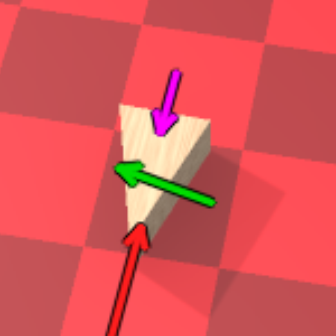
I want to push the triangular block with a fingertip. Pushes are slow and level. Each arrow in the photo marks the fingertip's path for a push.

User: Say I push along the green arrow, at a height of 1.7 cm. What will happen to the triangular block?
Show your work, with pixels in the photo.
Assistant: The push goes from (211, 202) to (119, 168).
In the photo, it goes mostly left.
The center of mass is at (154, 168). Projected to the push's height, it's at (154, 162).
The push's line passes below the center of mass.
Pushing left, below the center of mass, turns it clockwise.
Answer: It slides, and turns clockwise by about 50° (seen from above).
